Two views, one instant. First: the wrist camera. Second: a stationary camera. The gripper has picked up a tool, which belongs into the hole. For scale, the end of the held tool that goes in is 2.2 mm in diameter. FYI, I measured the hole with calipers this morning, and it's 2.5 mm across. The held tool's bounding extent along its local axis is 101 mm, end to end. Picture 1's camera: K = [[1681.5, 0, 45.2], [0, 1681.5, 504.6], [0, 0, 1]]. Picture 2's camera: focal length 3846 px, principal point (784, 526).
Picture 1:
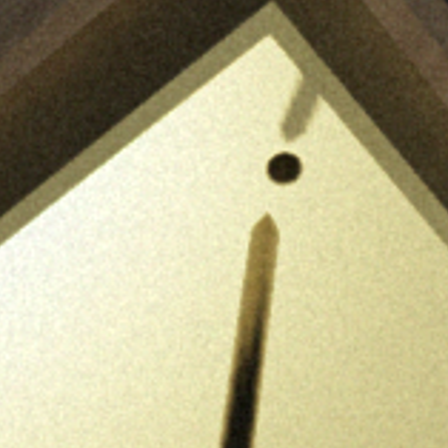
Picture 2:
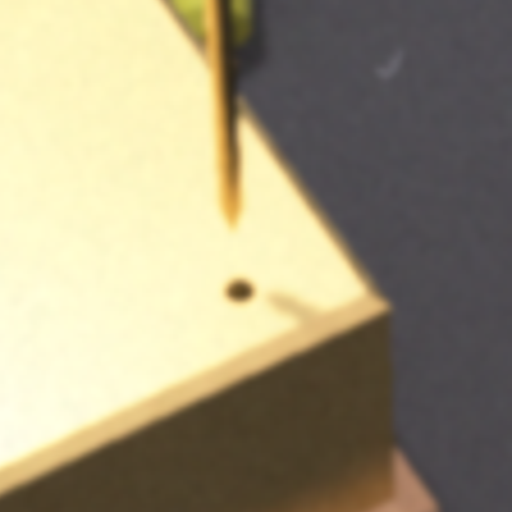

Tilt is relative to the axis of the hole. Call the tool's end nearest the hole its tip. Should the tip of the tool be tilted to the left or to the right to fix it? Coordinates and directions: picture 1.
The tip should be tilted to the left.
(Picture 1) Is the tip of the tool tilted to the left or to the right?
The tip is tilted to the right.
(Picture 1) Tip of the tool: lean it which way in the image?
Left
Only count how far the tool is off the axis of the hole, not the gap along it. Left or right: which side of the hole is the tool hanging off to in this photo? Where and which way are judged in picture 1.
left
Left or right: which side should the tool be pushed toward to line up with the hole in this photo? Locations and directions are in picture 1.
right
